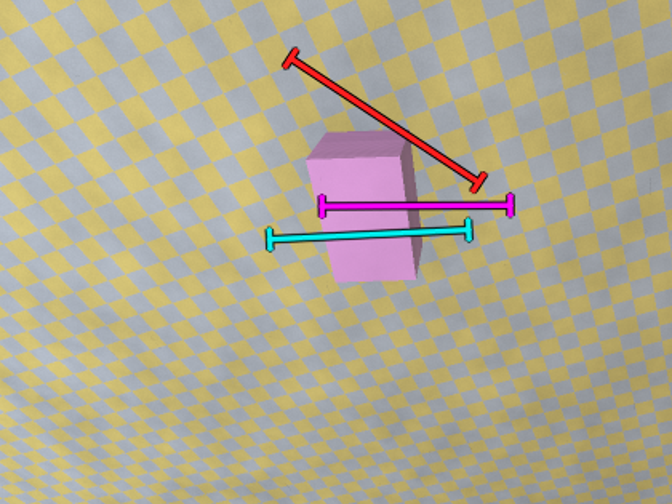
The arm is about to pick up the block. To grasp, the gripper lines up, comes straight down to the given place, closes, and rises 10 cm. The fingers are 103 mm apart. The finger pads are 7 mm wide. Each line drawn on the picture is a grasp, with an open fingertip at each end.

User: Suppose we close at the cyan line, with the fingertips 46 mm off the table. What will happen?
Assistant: The fingers miss it, and close on air.
